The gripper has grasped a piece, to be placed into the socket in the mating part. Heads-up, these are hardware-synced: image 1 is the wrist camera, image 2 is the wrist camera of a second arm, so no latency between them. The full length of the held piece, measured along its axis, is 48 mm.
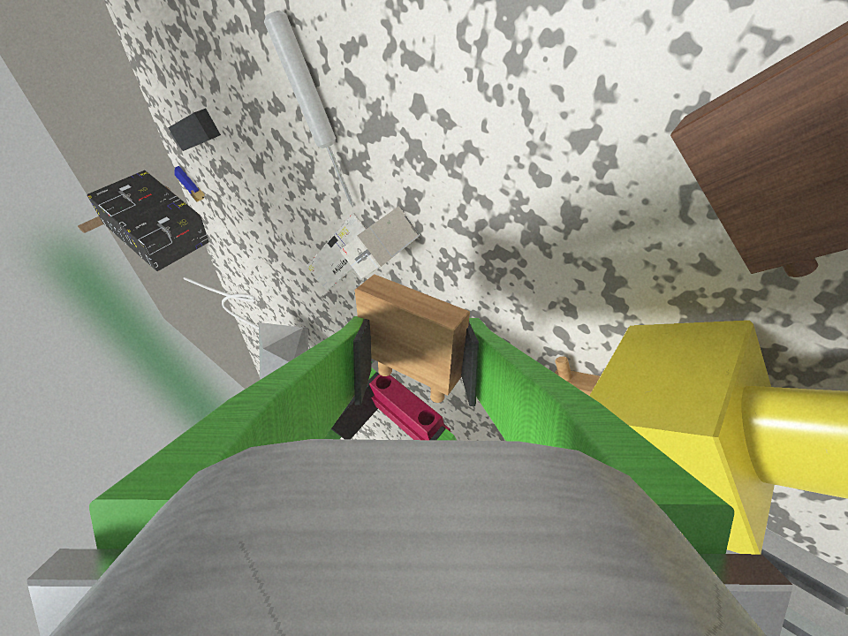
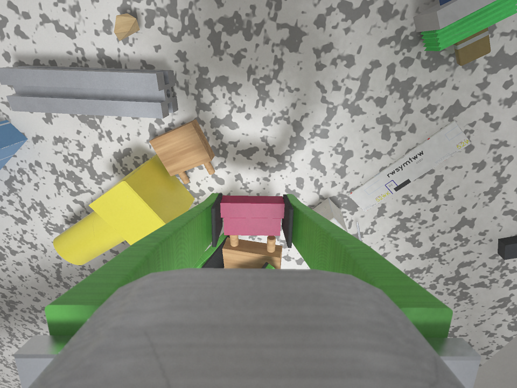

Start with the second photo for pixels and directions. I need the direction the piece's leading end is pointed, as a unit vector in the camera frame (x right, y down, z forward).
[0.00, -0.81, -0.58]
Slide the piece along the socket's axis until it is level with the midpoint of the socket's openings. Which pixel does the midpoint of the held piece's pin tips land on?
(252, 228)
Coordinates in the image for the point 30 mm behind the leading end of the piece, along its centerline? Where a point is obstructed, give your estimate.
(252, 262)
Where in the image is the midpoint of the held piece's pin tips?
(252, 234)
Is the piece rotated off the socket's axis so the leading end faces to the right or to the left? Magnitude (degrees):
Left, 1.3°
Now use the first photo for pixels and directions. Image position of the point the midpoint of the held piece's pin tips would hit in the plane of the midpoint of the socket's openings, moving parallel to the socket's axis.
(412, 390)
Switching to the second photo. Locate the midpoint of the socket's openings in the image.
(252, 232)
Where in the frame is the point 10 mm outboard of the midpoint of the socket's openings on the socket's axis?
(252, 244)
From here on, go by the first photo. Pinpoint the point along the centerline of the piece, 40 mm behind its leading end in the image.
(410, 315)
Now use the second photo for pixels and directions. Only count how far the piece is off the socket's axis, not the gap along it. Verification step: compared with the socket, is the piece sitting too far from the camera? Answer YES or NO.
YES
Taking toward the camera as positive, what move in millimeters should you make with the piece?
6 mm
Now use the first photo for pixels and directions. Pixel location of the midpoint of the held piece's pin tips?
(410, 384)
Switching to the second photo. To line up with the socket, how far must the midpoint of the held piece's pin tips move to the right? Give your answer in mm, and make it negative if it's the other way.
0
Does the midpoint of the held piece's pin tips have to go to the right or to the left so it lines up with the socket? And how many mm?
0 mm
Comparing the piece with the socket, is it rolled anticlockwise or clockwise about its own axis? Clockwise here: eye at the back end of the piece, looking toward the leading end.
Anticlockwise
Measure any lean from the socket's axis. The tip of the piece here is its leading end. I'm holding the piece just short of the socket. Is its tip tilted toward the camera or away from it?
Toward the camera.
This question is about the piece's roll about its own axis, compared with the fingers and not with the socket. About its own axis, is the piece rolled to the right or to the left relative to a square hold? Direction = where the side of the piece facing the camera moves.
Right
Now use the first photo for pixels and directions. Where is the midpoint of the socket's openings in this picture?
(404, 399)
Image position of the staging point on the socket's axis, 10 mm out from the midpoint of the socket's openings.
(400, 388)
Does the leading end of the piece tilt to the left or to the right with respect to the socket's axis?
Left
